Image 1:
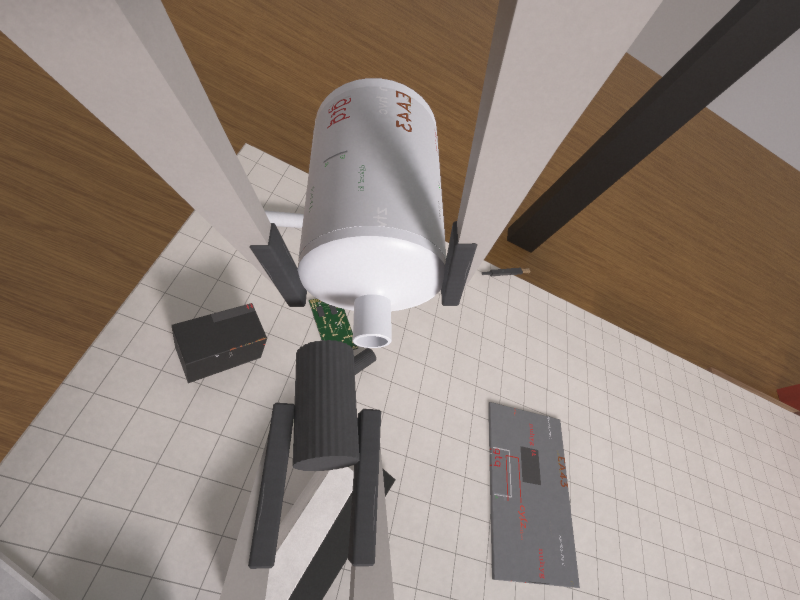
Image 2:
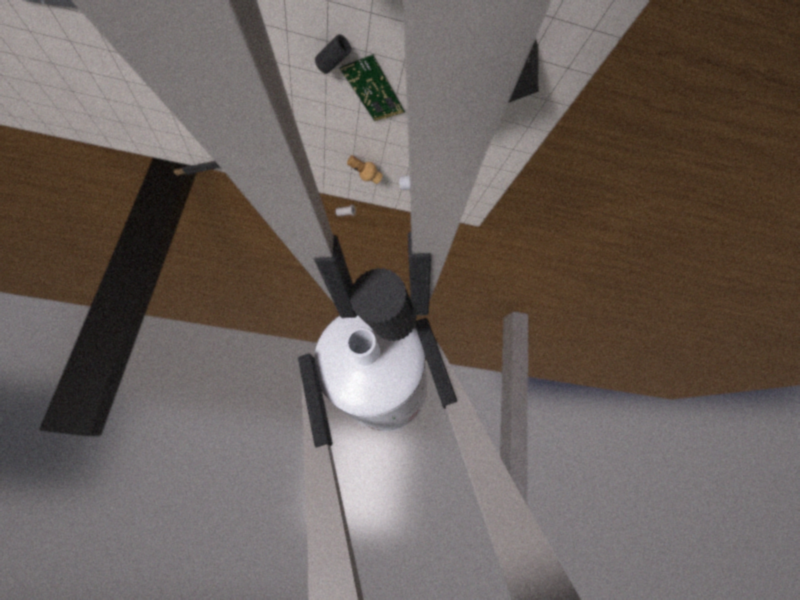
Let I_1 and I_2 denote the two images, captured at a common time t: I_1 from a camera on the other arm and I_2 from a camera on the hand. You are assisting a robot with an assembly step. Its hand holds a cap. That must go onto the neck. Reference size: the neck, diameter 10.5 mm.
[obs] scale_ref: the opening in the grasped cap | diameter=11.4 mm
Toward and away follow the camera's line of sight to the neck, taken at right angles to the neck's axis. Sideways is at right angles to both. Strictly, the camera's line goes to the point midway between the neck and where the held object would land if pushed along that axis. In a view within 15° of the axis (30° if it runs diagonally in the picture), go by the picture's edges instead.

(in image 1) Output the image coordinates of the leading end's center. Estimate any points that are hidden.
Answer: [325, 353]

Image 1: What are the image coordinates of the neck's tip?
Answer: [372, 341]

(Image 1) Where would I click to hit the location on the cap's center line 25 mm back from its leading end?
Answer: [326, 445]

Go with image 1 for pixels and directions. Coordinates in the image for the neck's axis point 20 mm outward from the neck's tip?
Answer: [370, 417]

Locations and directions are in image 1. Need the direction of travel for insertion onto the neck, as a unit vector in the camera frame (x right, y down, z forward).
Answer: [-0.01, -0.90, 0.44]

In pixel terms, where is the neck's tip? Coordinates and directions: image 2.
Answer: [360, 341]

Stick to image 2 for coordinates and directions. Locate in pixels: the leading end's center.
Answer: [394, 318]

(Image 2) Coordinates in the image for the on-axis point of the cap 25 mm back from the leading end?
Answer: [380, 299]

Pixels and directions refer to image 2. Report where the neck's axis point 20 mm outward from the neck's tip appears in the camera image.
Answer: [349, 320]

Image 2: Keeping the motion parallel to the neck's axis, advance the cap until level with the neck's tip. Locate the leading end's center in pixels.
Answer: [394, 320]

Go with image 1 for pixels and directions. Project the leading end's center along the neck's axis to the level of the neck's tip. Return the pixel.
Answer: [325, 347]

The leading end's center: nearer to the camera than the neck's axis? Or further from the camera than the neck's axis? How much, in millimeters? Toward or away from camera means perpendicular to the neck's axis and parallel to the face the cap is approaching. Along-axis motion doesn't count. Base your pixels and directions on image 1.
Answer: Further, 5.6 mm

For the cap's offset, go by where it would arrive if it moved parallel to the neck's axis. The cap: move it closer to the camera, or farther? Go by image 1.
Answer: Closer

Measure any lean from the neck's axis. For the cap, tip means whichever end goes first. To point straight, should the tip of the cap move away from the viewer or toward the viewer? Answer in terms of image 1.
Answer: toward

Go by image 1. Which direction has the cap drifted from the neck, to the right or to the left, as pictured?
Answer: It has drifted to the left.

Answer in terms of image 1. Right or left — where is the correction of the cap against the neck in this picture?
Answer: Right

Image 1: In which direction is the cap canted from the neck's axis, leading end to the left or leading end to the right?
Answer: Left
